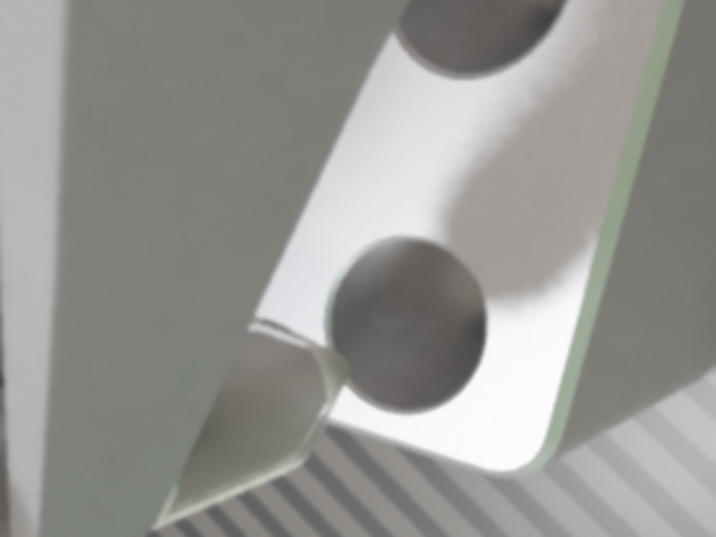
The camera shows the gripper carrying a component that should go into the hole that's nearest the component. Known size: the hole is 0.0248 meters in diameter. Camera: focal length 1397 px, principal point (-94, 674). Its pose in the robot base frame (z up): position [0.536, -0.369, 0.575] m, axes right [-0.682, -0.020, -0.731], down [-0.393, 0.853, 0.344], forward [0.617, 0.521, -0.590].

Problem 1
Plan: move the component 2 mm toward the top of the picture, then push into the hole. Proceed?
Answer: Yes. It's already straight, so go ahead.
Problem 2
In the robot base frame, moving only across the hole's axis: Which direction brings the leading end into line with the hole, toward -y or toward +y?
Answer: -y
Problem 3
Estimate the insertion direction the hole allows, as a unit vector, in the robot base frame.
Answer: [0.00, 0.00, -1.00]
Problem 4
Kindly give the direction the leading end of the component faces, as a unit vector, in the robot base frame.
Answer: [0.02, 0.03, -1.00]
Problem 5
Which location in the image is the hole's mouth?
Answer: (402, 327)
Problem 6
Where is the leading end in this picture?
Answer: (331, 371)
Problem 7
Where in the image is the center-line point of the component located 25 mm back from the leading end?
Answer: (226, 408)
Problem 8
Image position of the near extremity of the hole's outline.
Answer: (479, 297)
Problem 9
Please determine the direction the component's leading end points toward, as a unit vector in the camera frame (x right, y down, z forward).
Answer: [0.72, -0.32, 0.61]
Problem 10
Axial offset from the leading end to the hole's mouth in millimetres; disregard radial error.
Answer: 21 mm
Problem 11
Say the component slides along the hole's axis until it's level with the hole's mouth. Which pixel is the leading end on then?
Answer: (410, 340)
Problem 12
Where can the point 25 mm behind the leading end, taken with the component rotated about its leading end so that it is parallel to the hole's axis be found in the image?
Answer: (223, 413)
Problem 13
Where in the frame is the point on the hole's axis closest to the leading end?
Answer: (323, 357)
